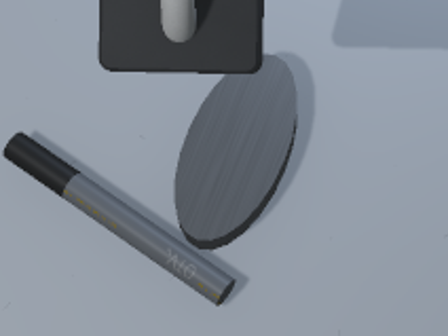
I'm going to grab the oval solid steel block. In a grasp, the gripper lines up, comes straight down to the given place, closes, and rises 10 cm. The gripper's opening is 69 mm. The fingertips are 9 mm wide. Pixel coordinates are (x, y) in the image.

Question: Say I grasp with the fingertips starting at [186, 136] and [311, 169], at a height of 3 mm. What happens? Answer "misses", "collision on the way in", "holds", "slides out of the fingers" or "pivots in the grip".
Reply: holds
